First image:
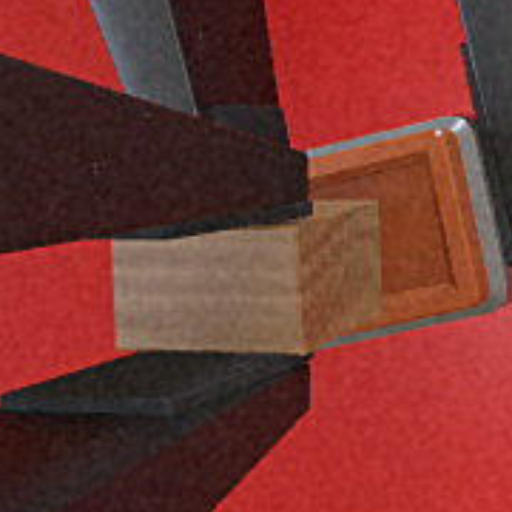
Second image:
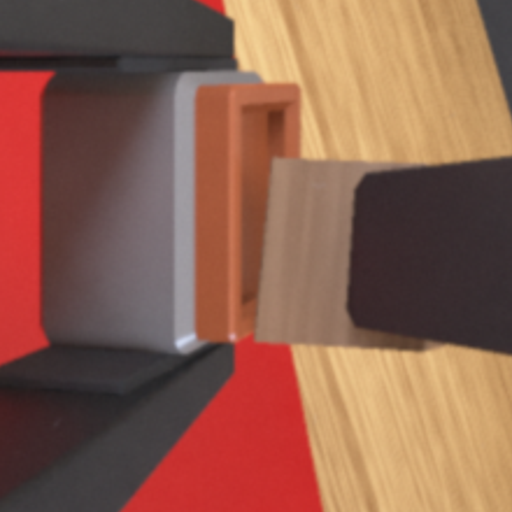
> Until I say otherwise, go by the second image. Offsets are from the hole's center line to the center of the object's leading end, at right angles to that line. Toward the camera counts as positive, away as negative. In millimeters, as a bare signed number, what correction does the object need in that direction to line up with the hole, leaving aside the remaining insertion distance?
1.2

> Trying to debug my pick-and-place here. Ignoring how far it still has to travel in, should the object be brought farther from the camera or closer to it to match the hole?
Closer

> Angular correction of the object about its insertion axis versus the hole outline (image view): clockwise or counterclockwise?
counterclockwise

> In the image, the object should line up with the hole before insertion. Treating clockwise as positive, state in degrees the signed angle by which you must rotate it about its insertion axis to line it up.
-12°

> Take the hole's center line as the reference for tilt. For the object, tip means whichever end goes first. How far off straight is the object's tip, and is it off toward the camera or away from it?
4°, toward the camera

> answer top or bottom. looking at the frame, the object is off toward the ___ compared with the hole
bottom

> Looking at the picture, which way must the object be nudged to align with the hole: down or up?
Up

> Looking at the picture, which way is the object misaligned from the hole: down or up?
Down
